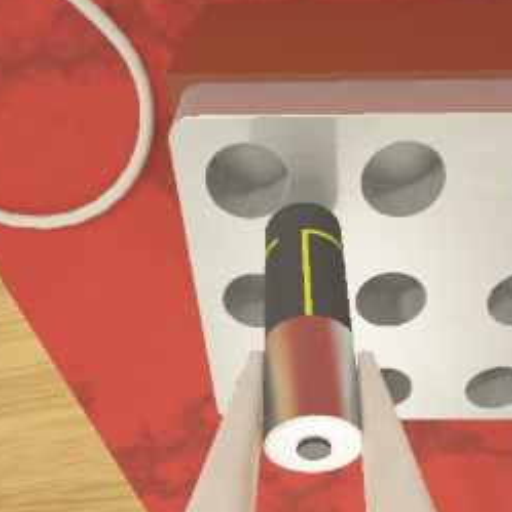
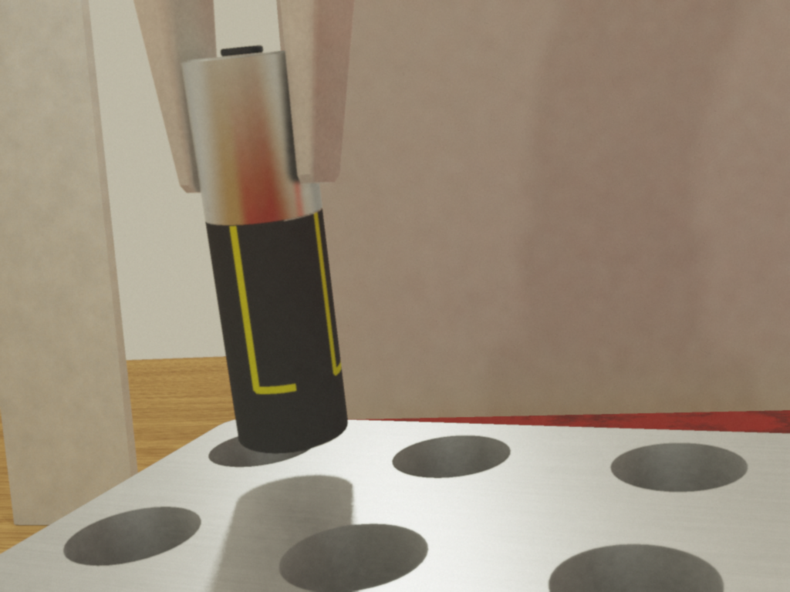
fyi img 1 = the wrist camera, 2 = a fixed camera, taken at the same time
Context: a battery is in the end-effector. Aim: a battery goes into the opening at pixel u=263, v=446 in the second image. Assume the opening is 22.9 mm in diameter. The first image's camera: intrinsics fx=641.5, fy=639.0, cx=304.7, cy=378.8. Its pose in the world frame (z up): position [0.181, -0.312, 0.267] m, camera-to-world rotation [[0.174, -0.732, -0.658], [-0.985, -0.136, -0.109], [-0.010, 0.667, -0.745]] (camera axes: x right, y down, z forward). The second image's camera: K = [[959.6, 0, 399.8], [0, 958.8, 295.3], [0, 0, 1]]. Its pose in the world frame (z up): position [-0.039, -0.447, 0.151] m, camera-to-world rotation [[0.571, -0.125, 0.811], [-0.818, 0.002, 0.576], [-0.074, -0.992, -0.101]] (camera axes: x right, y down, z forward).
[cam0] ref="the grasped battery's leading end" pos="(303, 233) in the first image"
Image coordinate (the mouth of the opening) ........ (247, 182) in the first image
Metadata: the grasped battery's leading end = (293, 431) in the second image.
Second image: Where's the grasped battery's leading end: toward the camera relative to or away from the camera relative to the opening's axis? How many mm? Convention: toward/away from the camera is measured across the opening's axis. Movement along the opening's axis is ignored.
Toward, 17.5 mm
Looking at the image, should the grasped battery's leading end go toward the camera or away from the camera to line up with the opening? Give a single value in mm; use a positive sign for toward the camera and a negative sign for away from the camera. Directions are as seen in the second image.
-17.5
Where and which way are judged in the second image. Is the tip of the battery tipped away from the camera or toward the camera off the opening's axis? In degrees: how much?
Away, 4 degrees
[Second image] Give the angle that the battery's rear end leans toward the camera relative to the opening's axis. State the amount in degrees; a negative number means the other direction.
+4
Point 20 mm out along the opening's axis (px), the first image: (241, 224)
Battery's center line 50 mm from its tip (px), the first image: (310, 372)
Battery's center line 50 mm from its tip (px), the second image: (258, 170)
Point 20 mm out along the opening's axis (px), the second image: (250, 354)
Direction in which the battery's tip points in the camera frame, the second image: [0.10, 0.96, 0.26]
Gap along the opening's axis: 7.9 mm
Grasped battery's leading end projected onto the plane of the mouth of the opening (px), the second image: (299, 470)
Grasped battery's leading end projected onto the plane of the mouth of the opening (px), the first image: (303, 217)
